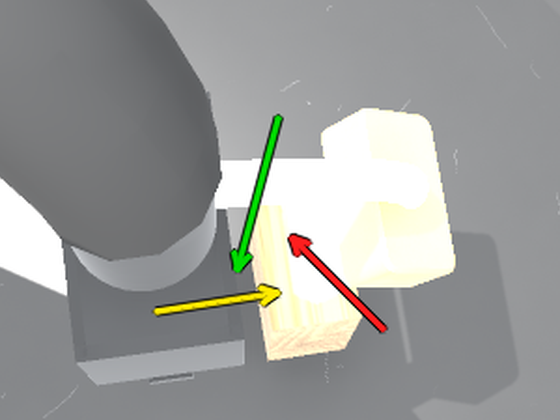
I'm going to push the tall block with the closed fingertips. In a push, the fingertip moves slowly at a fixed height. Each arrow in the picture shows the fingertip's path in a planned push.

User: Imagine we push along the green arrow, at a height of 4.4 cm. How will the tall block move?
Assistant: It slides, and turns counterclockwise by about 50° (seen from above).

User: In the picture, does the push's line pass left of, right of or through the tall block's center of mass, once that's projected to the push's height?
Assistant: Left of it

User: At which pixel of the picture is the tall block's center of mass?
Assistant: [300, 276]

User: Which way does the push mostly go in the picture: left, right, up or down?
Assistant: down

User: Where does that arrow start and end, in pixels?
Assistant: From [278, 118] to [237, 268]
